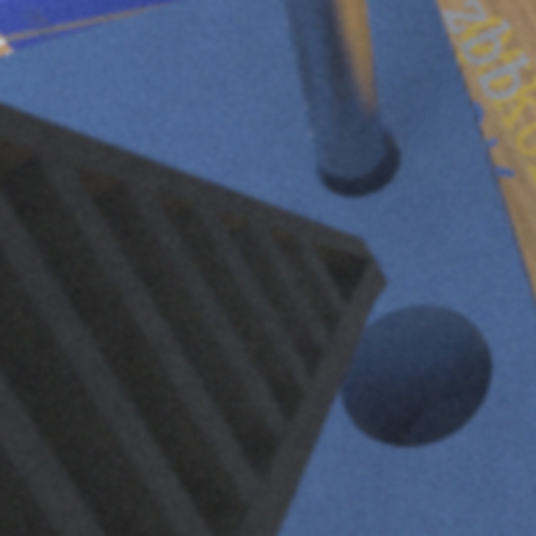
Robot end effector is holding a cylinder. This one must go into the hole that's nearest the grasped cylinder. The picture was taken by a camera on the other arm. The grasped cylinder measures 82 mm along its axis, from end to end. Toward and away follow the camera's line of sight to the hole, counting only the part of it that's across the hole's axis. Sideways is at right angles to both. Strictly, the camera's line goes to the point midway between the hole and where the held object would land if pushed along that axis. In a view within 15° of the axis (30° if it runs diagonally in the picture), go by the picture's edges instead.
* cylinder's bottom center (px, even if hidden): (349, 151)
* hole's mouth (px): (358, 160)
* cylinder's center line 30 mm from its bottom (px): (328, 26)
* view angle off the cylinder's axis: 31°
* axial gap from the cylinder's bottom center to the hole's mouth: 8 mm
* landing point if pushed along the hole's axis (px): (365, 182)
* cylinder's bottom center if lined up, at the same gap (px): (342, 128)
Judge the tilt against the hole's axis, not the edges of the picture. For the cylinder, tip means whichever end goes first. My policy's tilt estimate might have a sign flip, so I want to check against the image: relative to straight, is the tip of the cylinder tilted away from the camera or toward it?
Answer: The tip is tilted away from the camera.
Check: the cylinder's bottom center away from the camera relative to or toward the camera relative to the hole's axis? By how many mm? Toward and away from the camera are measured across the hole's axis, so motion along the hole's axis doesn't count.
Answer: toward, 4 mm
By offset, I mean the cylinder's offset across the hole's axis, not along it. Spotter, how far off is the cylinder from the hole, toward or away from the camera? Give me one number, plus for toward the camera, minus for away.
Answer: +4 mm
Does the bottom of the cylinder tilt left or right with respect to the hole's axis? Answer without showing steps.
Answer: left
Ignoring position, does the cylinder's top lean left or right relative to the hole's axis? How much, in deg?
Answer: right, 9°
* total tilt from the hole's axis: 11°
